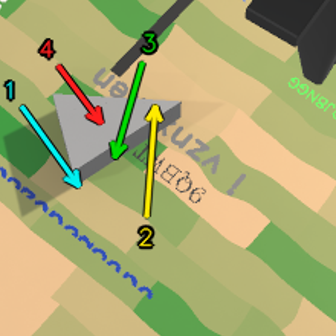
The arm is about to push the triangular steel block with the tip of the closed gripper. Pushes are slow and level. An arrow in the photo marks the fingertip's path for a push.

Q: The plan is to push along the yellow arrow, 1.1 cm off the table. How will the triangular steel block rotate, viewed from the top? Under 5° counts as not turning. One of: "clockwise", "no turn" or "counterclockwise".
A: counterclockwise
